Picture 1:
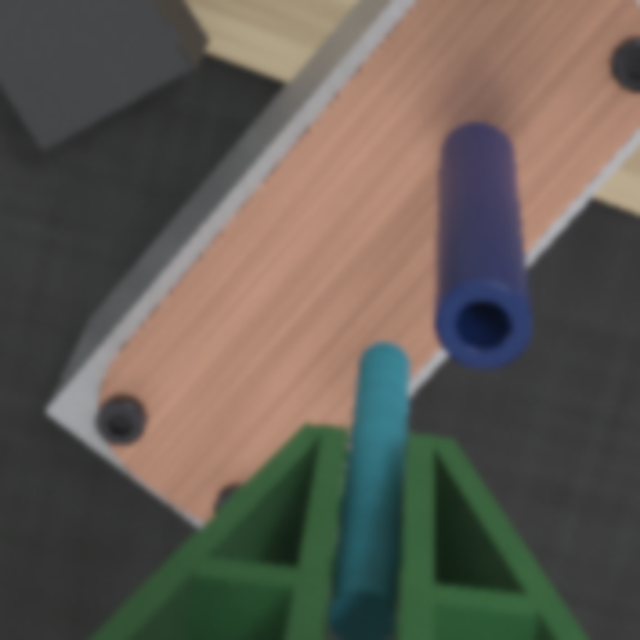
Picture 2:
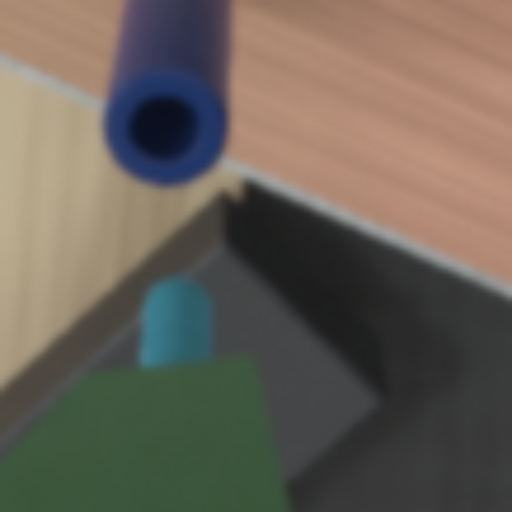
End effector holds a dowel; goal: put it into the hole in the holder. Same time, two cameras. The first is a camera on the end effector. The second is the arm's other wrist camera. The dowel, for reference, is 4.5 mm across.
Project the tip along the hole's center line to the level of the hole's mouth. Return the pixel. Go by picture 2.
(182, 244)
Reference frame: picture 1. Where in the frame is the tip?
(384, 365)
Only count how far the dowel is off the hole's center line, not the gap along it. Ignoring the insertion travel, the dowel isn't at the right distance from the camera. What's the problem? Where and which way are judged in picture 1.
It's too close to the camera.
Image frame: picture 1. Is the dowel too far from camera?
No
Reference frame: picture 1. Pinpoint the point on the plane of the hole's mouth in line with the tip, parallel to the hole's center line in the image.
(388, 314)
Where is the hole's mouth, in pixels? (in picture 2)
(165, 129)
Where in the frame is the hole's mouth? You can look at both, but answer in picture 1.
(483, 326)
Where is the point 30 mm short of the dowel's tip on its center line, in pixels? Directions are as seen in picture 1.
(365, 584)
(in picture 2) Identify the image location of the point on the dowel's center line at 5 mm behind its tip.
(176, 346)
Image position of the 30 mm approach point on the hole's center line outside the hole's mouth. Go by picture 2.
(142, 339)
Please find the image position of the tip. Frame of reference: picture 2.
(177, 309)
